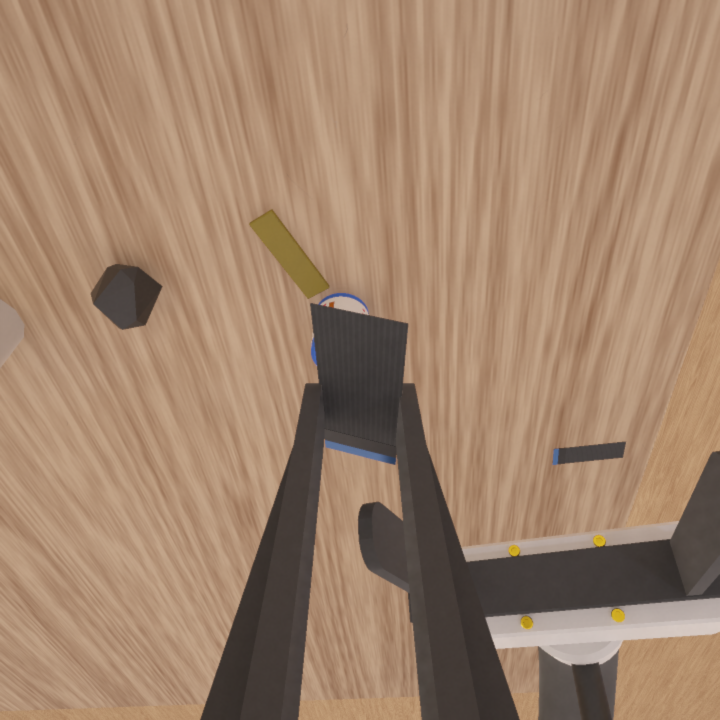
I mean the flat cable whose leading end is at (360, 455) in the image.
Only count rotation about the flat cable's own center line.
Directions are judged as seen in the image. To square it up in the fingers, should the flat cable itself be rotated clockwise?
no
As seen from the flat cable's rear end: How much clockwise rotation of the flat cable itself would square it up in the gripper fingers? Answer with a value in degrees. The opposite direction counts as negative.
-16
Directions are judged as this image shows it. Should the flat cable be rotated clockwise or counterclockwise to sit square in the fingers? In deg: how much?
counterclockwise, 16 degrees
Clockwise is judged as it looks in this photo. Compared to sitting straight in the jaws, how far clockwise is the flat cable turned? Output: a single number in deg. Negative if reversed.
16
